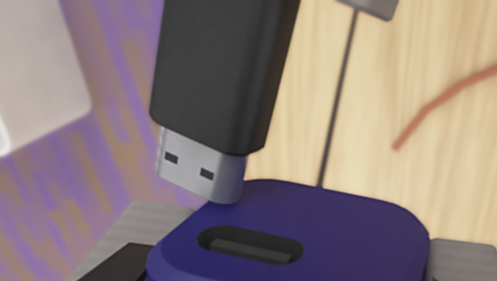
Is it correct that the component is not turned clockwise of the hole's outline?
No
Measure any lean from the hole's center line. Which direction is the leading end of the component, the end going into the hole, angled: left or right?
left
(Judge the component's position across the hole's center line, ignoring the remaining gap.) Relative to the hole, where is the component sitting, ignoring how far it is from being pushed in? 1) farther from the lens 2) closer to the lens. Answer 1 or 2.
1
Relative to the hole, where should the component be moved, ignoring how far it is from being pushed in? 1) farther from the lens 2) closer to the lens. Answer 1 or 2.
2
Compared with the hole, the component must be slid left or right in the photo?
Right
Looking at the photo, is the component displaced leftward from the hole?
Yes
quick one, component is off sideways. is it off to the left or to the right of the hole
to the left
